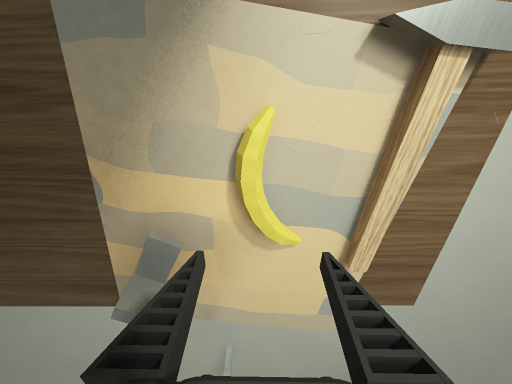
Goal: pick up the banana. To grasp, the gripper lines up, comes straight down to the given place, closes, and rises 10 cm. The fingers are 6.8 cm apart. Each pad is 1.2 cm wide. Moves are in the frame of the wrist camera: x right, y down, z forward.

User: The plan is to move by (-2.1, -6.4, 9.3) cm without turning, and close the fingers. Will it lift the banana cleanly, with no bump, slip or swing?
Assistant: Yes

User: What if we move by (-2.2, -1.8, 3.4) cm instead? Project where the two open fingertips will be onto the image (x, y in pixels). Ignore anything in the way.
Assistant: (185, 220) and (277, 221)

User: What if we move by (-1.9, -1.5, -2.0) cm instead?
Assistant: (158, 239) and (295, 240)

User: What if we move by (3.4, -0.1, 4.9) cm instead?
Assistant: (260, 239) and (345, 240)

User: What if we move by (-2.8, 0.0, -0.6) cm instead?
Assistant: (151, 261) and (273, 262)

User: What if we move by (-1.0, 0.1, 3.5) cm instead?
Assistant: (201, 245) and (293, 246)

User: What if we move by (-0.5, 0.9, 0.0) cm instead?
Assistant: (195, 273) and (311, 274)

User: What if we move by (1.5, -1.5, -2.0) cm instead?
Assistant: (226, 239) and (362, 241)

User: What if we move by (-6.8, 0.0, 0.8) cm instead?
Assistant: (98, 253) and (207, 255)
